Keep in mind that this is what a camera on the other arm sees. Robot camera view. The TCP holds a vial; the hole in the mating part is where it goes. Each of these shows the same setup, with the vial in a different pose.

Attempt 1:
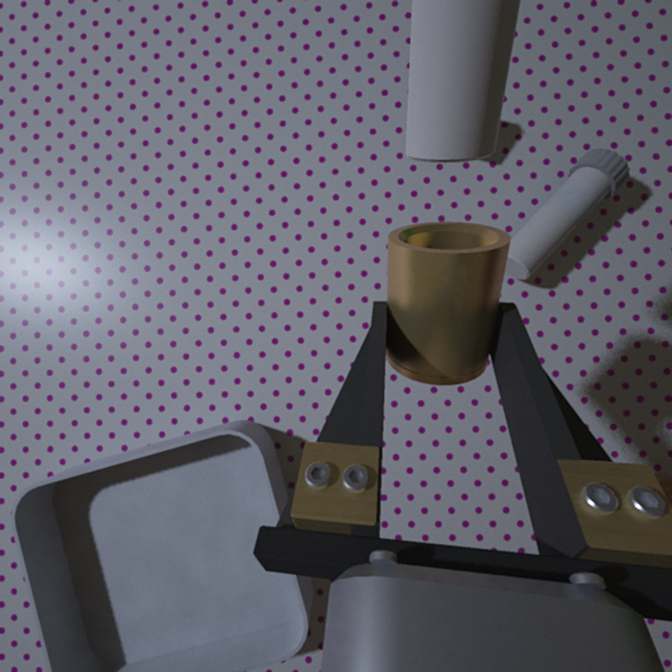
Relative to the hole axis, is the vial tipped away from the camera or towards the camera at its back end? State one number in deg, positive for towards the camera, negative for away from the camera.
4.7
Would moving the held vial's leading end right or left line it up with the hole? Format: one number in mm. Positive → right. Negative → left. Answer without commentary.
2
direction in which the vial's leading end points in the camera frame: [0.06, 0.82, 0.57]

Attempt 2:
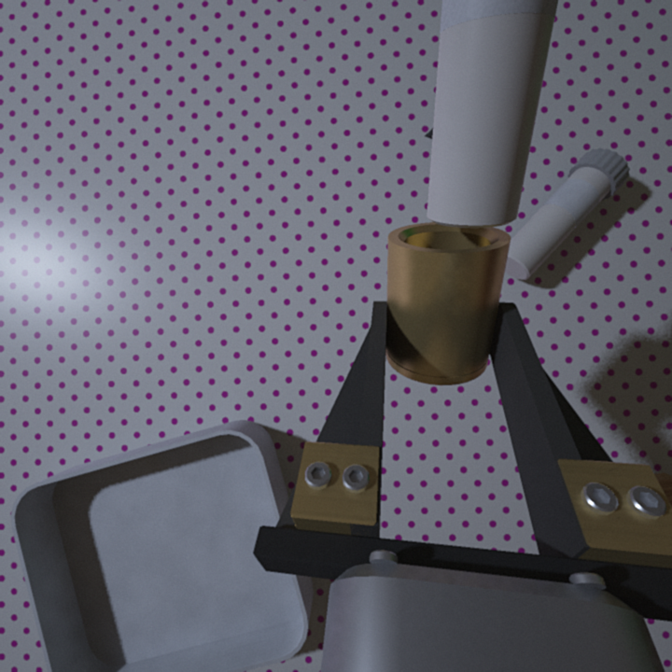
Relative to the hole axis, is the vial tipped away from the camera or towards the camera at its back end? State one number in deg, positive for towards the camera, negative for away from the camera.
-1.2
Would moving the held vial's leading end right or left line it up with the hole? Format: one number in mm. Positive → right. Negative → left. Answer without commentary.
-6
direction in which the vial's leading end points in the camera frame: [0.05, 0.87, 0.48]

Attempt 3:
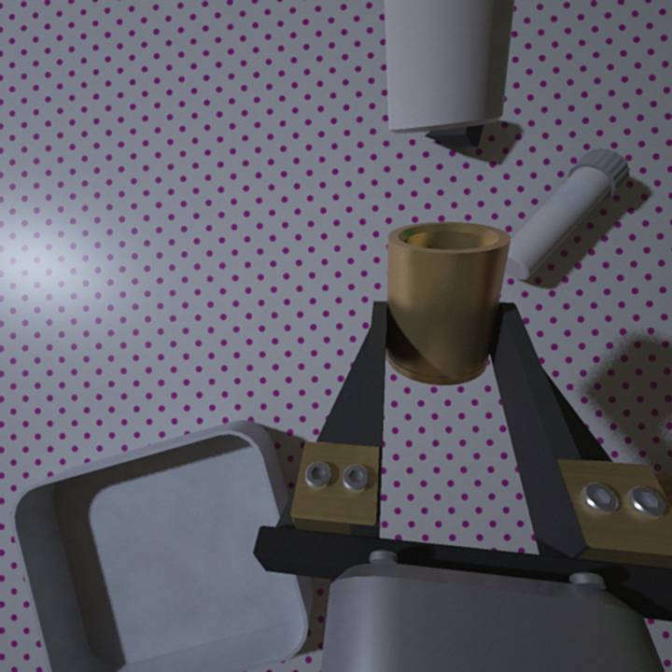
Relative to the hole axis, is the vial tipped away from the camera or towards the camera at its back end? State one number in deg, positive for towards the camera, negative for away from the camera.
1.4
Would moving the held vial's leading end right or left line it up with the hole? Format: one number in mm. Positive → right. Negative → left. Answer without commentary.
3
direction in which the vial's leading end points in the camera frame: [0.11, 0.86, 0.50]
